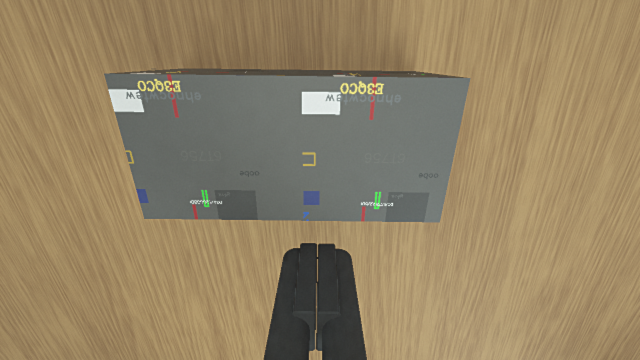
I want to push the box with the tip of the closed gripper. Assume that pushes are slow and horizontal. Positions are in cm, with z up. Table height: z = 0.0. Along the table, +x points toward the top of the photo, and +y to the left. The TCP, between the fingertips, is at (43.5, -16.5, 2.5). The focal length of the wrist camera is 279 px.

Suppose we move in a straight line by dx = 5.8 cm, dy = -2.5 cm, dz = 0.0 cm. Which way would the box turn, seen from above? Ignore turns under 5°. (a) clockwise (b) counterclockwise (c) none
b

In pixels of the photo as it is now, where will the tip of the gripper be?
(387, 127)

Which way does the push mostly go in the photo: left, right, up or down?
up

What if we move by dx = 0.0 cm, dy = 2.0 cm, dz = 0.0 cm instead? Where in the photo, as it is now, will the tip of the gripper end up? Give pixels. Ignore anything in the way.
(271, 259)

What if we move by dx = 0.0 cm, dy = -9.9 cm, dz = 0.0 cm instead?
(545, 260)

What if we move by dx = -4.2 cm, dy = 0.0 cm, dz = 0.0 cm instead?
(317, 327)

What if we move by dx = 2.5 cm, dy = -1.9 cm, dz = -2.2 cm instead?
(358, 187)
